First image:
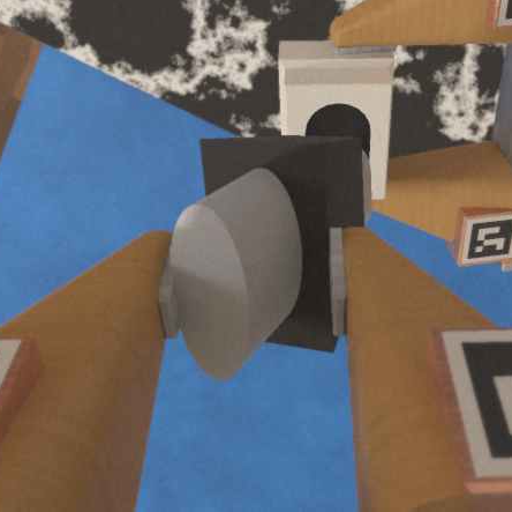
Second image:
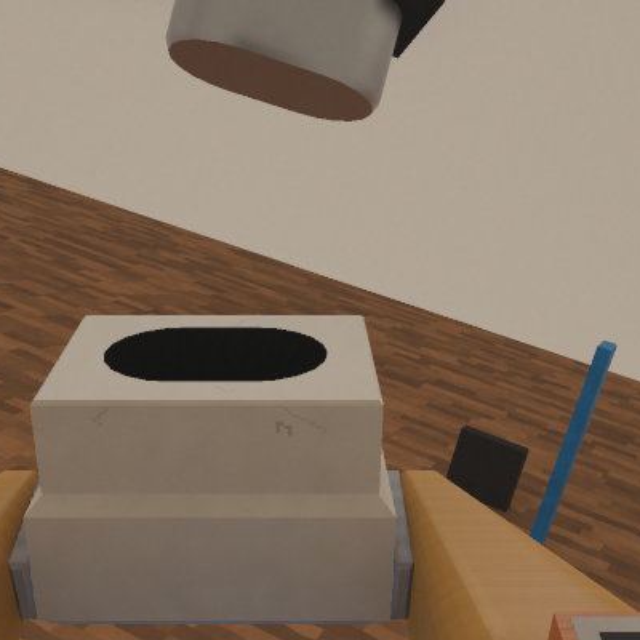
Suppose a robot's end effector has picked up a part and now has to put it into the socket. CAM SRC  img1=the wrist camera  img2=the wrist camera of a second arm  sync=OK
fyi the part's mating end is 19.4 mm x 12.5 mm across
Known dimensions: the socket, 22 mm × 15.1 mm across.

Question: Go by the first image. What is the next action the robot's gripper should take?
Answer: Swing the part's back end 21° to the right and 18° further from the camera, pivoting on its leading end. Roll it 6° clockwise, as seen from its back end. Shift the part 5.6 mm further from the camera. Then push it straight in.
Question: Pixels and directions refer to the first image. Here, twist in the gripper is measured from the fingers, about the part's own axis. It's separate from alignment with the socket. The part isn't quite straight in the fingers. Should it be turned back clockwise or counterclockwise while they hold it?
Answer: It should be turned back clockwise, 3 degrees.
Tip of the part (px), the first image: [342, 184]
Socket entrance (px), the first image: [337, 146]
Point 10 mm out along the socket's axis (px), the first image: [340, 168]
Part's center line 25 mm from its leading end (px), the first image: [291, 227]
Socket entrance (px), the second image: [216, 352]
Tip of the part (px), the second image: [271, 83]
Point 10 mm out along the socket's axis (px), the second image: [212, 252]
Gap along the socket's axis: 25.0 mm
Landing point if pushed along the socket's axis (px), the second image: [273, 351]
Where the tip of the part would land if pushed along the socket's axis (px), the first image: [336, 124]
